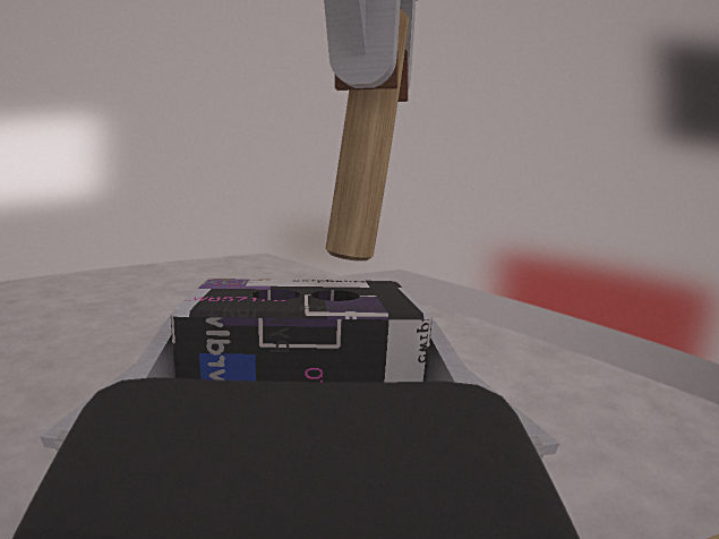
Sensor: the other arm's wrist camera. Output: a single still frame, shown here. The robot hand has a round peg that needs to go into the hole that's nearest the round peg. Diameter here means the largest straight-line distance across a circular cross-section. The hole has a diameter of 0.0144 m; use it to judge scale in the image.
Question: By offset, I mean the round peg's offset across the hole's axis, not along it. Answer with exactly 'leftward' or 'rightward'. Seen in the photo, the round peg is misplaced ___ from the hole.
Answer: rightward

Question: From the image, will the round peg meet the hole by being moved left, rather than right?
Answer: Yes

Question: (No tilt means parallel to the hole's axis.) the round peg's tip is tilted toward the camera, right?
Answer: no

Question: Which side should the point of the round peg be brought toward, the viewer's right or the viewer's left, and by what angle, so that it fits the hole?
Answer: The viewer's right, 7.5°
